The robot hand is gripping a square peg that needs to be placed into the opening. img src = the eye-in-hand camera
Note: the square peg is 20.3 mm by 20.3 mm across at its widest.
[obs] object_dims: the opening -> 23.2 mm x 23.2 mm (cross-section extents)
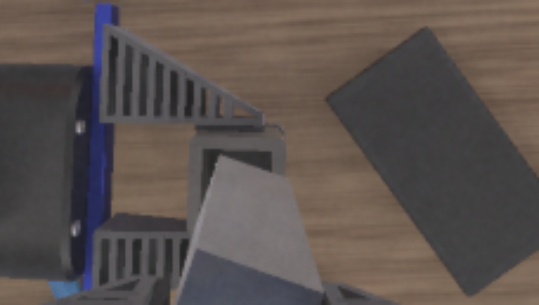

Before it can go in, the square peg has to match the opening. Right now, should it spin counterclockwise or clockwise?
counterclockwise

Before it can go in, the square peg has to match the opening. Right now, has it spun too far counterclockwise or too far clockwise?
clockwise

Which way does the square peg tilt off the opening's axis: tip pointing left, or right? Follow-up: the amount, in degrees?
left, 0.6°

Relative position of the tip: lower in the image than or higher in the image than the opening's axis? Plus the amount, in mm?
higher, 1.6 mm

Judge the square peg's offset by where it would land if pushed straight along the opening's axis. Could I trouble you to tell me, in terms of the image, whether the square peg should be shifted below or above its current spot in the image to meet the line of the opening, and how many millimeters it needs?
Below, 1.6 mm

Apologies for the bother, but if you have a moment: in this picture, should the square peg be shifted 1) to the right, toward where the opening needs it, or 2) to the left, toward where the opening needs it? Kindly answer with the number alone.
2

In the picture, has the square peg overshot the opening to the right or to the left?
It has overshot to the right.
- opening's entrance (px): (236, 185)
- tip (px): (242, 201)
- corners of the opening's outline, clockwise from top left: (202, 149), (272, 151), (270, 223), (199, 220)
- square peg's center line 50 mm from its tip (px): (240, 261)
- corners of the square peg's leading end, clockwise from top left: (219, 154), (288, 178), (265, 248), (196, 224)
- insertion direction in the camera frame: [0.03, 0.08, 1.00]
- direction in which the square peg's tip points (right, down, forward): [0.02, 0.04, 1.00]

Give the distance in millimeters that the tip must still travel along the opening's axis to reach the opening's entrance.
Can't tell exactly from nearly end-on: about 30 to 54 mm. A look from the side would help.
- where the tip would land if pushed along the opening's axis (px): (244, 180)
